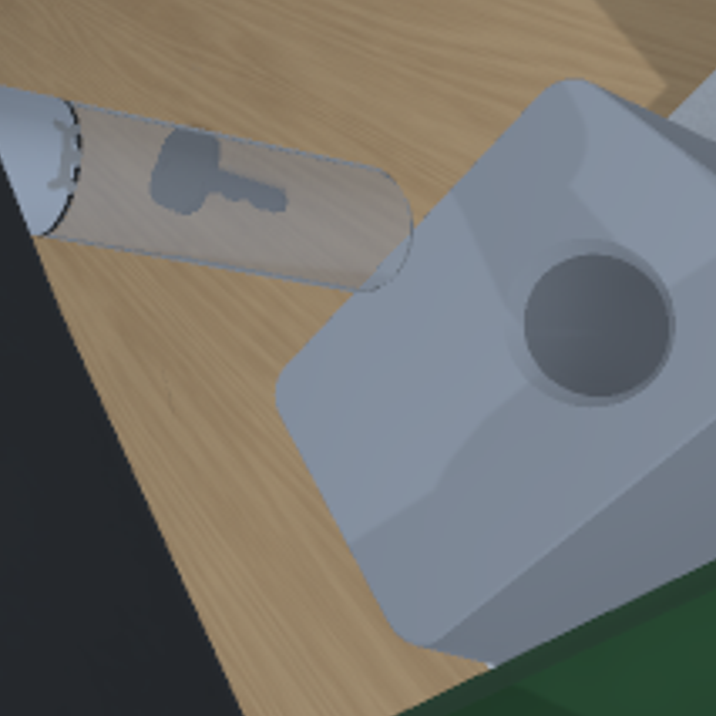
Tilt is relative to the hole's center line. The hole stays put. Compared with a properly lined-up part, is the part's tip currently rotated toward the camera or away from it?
The tip is rotated 2° toward the camera.

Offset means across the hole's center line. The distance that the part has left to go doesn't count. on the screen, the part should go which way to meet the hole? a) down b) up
a

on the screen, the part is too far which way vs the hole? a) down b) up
b

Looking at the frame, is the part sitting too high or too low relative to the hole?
Too high

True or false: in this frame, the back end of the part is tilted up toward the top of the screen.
False

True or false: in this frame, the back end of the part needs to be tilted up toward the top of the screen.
True

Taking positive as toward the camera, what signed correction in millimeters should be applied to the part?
+1.1 mm

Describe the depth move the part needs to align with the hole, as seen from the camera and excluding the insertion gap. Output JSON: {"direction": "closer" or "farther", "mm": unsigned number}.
{"direction": "closer", "mm": 1.1}

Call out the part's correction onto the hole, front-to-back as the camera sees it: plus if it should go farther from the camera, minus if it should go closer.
-1.1 mm
